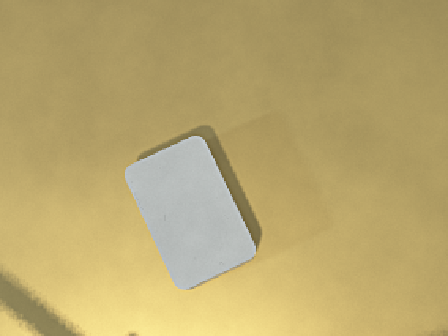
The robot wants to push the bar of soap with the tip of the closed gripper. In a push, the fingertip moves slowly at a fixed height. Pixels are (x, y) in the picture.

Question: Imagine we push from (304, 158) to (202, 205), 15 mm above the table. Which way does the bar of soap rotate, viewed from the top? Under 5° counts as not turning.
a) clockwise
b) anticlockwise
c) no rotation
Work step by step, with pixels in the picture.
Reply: In the picture, it goes mostly left.
The center of mass is at (191, 214).
The push's line passes through the center of mass.
Pushing left, through the center of mass, slides it with almost no turn.
Answer: c
